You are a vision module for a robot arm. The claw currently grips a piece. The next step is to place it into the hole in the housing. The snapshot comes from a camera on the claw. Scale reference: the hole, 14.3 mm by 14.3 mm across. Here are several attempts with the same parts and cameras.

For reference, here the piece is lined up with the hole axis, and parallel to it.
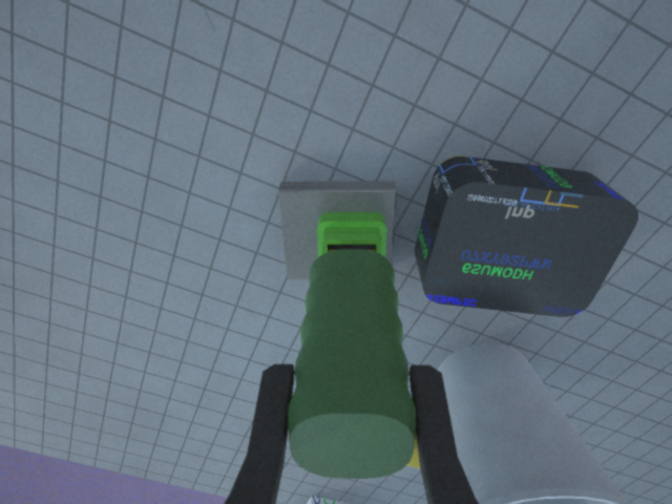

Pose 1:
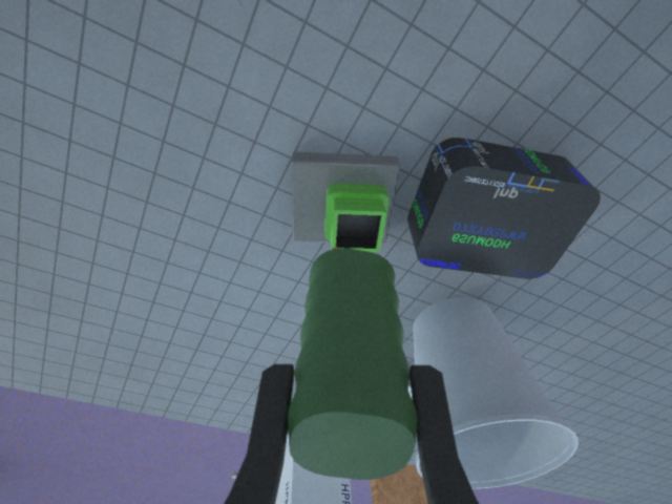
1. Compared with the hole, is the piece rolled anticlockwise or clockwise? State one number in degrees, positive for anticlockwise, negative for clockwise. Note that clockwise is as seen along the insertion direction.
-6
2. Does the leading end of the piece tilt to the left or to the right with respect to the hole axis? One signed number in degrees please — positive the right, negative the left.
3
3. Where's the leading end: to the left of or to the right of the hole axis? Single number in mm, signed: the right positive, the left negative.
-3.1
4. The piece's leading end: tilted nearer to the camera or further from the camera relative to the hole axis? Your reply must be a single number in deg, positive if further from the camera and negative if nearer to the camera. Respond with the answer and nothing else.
8
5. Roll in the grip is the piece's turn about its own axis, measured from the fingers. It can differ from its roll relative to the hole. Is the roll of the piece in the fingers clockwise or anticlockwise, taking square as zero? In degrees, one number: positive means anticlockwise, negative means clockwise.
-10
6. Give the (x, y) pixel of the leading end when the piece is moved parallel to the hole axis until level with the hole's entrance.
(347,226)

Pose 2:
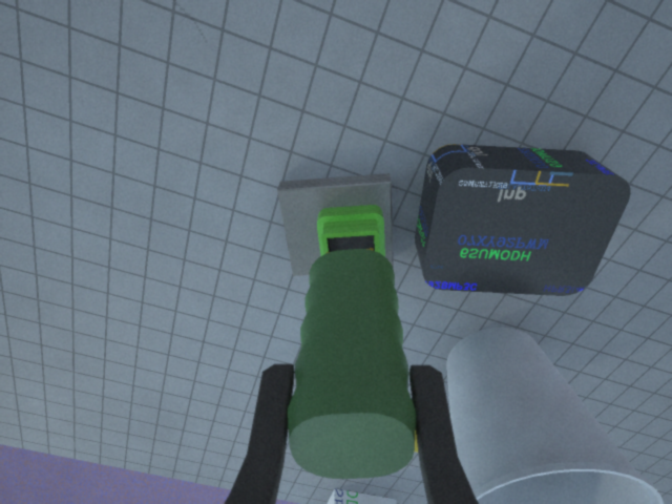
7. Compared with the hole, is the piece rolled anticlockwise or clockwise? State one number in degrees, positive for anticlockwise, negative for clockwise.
2
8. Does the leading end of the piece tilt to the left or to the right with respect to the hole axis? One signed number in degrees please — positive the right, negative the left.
0
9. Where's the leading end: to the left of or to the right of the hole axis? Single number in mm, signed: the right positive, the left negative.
0.0
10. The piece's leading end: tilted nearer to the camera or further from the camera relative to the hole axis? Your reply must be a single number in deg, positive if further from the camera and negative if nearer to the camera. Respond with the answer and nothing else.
0
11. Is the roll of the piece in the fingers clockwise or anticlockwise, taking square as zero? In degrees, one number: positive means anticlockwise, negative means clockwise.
6
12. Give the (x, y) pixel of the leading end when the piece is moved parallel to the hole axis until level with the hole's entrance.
(351,255)

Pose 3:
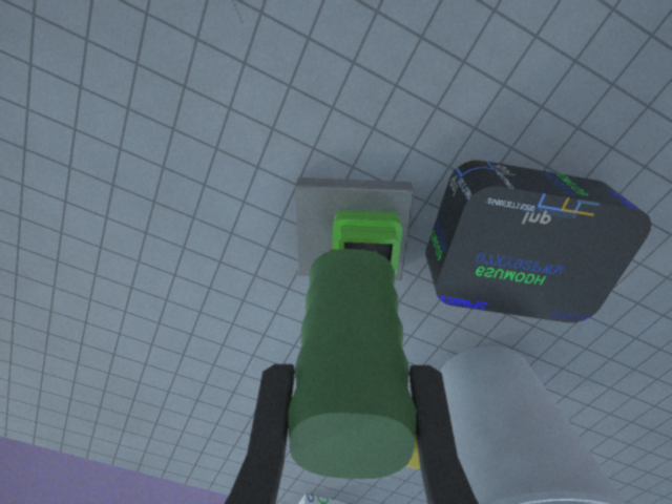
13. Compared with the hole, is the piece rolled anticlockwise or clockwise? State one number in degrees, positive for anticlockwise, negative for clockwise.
-2
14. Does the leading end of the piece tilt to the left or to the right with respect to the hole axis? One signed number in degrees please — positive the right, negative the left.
0
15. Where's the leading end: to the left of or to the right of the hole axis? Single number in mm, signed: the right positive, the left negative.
-4.5
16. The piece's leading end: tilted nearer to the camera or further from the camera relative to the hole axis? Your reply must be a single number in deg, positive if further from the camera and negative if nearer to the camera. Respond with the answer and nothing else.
0
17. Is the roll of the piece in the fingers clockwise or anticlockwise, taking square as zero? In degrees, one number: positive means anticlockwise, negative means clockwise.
-4
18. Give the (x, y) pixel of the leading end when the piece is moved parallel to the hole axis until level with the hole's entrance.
(351,263)

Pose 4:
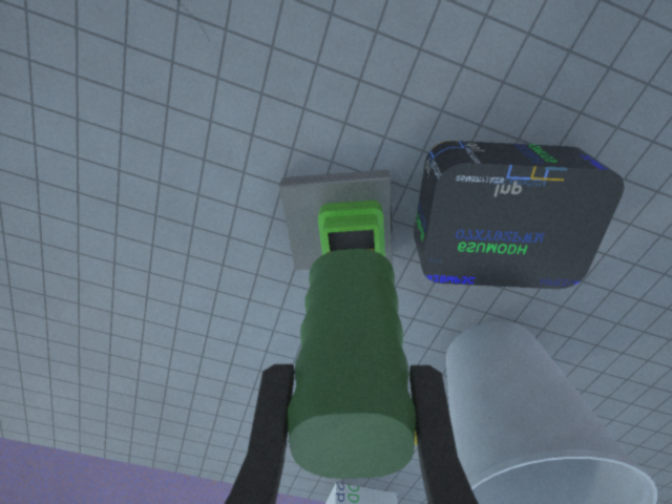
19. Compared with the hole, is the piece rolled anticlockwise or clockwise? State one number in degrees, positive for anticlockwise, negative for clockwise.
0
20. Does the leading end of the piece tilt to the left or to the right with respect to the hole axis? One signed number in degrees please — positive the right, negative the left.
0
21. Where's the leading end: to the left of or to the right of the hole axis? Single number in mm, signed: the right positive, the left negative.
-0.1
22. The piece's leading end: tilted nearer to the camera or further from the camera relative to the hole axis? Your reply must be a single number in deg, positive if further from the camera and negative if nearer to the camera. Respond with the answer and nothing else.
0
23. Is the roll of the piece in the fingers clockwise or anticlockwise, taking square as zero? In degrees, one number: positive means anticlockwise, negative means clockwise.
4
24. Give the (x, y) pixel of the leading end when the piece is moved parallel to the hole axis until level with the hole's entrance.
(351,249)
